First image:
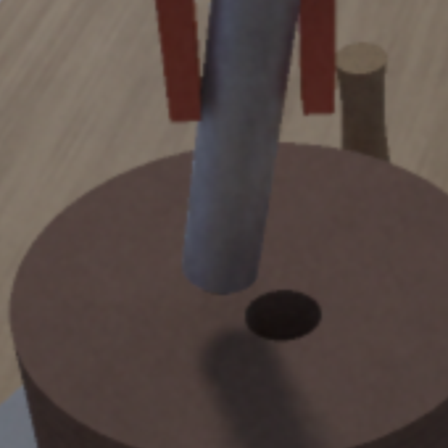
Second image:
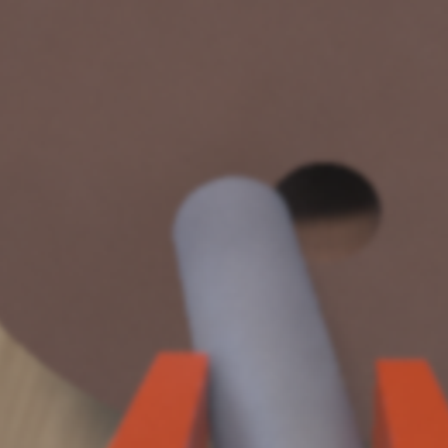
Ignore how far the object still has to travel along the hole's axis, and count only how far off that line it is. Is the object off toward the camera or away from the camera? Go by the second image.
toward the camera
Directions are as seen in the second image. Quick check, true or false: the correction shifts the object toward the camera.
False
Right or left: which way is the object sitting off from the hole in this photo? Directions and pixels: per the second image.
left
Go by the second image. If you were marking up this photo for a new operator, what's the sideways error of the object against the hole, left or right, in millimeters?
Left, 13.7 mm
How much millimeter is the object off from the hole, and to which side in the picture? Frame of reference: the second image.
13.7 mm to the left
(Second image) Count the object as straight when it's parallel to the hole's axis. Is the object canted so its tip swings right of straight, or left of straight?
Left
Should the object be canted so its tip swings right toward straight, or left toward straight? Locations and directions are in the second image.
Right
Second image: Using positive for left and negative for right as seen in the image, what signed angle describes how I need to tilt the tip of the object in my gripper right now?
-9.8°
